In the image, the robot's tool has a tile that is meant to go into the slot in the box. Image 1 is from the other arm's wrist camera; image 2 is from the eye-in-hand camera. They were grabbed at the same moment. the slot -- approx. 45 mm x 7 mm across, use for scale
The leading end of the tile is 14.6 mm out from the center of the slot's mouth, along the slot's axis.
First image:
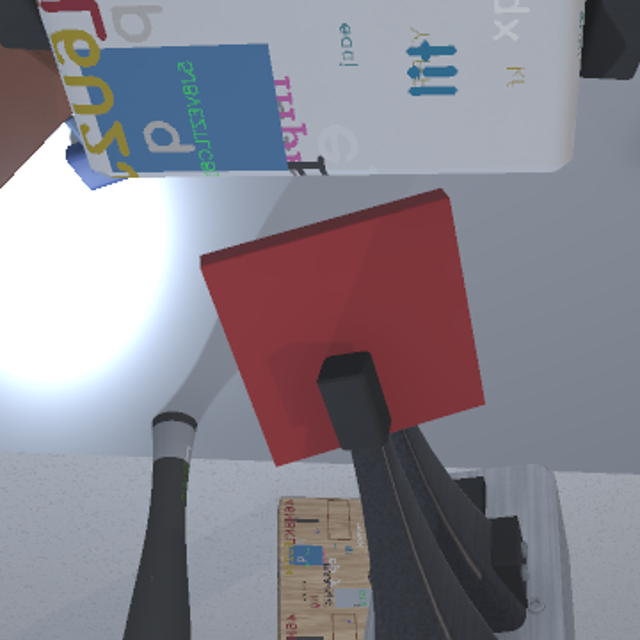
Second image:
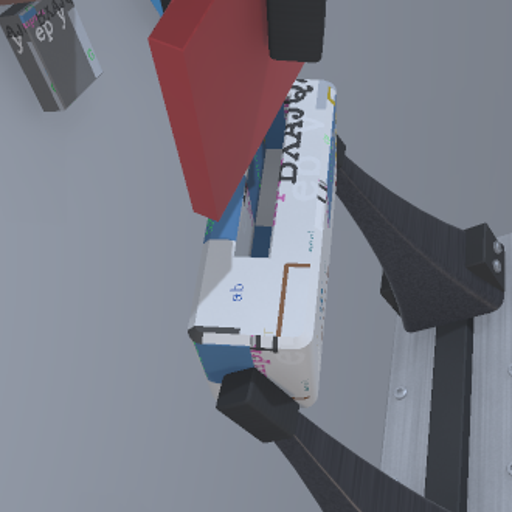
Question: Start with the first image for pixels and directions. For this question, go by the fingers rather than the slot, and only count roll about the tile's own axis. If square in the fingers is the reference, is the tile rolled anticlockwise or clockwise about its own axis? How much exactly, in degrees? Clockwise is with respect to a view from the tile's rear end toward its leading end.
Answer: 19 degrees clockwise
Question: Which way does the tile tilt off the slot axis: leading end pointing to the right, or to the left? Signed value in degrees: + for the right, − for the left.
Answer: -7
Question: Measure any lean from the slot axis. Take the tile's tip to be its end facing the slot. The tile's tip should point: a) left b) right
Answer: b
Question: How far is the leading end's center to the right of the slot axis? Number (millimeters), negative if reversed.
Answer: 2.5
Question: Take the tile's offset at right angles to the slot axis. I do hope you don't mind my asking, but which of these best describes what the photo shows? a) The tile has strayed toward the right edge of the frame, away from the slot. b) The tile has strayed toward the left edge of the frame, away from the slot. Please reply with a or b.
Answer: a
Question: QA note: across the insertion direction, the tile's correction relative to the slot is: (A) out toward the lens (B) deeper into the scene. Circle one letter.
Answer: B
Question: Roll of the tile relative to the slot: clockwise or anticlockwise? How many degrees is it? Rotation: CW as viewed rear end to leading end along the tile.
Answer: 19 degrees clockwise
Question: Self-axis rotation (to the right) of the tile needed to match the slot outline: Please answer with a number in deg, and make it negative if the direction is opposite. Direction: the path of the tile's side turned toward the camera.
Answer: -19
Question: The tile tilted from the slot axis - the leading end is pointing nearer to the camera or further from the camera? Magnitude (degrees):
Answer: 6 degrees further
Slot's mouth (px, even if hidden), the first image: (295, 141)
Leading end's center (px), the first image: (323, 226)
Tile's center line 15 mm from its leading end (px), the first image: (345, 303)
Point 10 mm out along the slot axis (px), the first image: (304, 200)
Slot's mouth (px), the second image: (263, 169)
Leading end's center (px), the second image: (255, 128)
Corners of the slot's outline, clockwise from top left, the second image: (258, 93), (289, 94), (268, 256), (233, 254)
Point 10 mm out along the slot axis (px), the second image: (258, 135)
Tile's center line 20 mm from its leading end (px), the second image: (248, 53)
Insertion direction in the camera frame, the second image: [0.06, 0.45, 0.89]
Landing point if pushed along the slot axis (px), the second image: (262, 179)
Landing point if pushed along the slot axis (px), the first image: (312, 141)
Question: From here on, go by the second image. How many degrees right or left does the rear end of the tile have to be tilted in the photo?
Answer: 2° left.
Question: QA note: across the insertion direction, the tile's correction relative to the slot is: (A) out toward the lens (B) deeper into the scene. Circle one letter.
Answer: B
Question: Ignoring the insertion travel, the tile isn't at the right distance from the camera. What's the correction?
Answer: Move it farther from the camera.
